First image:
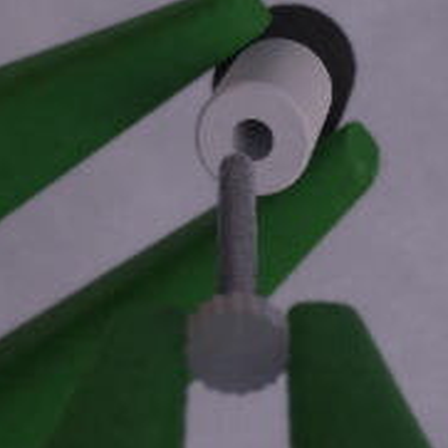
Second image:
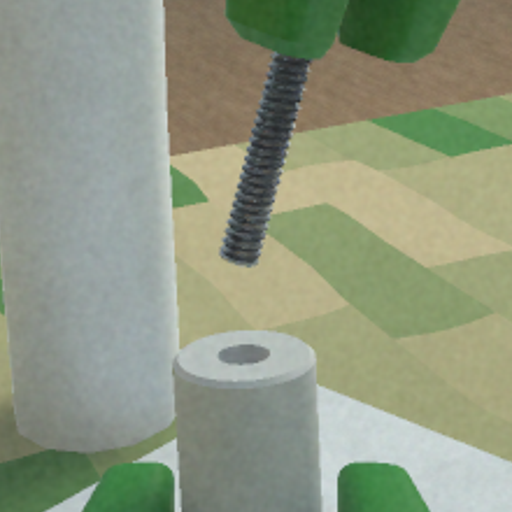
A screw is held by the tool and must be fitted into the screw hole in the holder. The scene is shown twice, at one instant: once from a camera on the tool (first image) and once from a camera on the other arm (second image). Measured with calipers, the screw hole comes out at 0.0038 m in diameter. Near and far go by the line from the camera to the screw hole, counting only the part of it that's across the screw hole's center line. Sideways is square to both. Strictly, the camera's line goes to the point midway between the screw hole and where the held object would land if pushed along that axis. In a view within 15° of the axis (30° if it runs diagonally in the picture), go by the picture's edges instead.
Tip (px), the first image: (236, 167)
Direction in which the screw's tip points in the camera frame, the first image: [-0.01, -0.38, 0.93]
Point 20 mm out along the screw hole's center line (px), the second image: (229, 79)
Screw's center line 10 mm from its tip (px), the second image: (273, 125)
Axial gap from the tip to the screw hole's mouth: 7.1 mm
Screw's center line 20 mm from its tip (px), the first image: (237, 330)
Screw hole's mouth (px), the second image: (243, 354)
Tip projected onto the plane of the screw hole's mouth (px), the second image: (243, 354)
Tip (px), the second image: (238, 259)
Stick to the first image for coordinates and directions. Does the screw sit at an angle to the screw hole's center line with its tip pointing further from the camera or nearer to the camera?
Nearer
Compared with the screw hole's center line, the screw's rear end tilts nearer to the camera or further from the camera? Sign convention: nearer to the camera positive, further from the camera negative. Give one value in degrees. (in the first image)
-8
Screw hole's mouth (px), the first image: (252, 140)
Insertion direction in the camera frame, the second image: [0.05, 0.98, 0.17]
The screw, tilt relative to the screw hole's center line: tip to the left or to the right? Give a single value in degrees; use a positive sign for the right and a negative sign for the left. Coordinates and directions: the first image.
-15
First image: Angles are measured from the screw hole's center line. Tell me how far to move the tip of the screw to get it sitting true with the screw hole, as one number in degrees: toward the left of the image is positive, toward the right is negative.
-15°
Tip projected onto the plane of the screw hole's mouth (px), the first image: (251, 140)
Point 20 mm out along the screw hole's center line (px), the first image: (205, 227)
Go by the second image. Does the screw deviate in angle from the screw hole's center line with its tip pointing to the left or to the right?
Left
